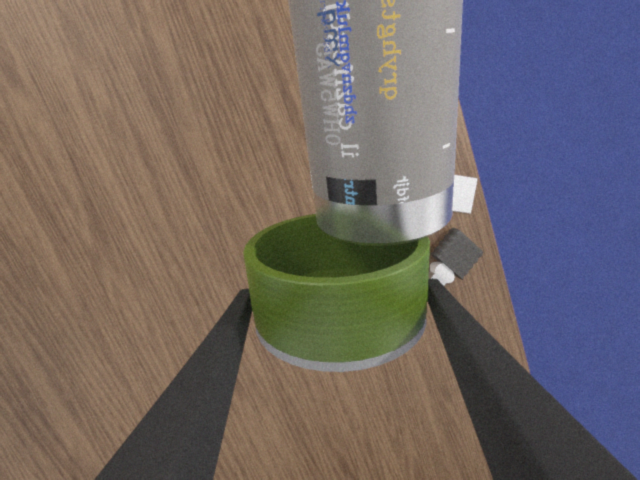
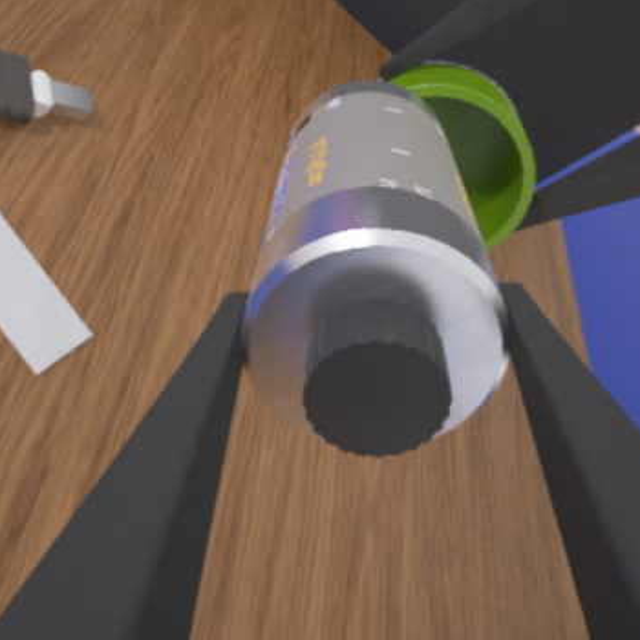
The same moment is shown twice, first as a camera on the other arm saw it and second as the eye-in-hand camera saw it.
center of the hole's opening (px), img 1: (335, 239)
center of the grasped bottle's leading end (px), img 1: (382, 217)
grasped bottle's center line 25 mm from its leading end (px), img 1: (379, 151)
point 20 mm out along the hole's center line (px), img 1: (331, 182)
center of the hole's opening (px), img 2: (433, 181)
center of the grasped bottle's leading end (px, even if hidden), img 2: (367, 155)
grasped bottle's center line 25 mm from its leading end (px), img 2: (368, 188)
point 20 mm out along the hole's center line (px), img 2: (435, 208)
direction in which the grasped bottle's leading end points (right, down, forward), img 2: [0.01, -0.43, 0.90]
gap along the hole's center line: 2.1 mm
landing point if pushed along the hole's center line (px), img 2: (367, 153)
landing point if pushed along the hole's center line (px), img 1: (382, 222)
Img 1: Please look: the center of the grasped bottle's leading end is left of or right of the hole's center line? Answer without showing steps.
right
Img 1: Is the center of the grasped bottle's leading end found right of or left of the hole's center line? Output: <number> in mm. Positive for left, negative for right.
-17.2
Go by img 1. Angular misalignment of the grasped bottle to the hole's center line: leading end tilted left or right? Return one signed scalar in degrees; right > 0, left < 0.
2
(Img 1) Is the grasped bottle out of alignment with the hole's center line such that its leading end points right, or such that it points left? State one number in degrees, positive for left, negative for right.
-2
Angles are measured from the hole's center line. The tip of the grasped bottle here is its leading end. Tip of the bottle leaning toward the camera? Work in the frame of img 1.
No
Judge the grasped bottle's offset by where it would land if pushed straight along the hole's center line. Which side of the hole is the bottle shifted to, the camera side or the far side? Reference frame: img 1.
The far side, 15.1 mm.
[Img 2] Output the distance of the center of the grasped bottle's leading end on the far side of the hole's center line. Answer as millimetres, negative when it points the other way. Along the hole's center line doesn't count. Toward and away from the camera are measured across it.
-8.1
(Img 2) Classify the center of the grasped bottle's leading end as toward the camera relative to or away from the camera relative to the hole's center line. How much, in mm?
8.1 mm toward
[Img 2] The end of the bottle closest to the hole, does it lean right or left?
It leans left.
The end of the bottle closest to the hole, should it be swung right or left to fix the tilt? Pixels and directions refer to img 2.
It should be swung right.
